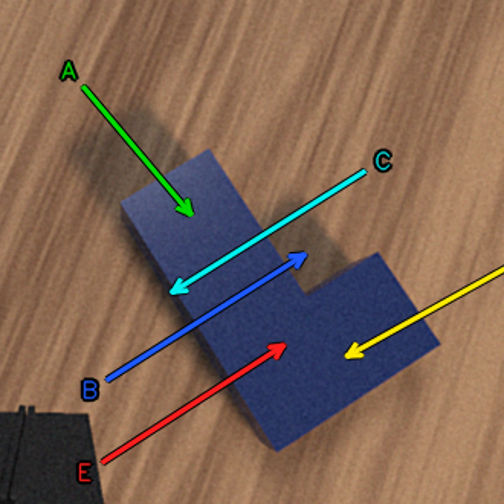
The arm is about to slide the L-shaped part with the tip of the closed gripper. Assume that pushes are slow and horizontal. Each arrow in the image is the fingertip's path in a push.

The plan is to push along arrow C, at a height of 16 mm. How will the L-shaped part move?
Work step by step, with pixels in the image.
The push goes from (364, 171) to (172, 291).
In the image, it goes mostly left.
The center of mass is at (264, 304).
The push's line passes above the center of mass.
Pushing left, above the center of mass, turns it counterclockwise.
Answer: It slides, and turns counterclockwise by about 50° (seen from above).
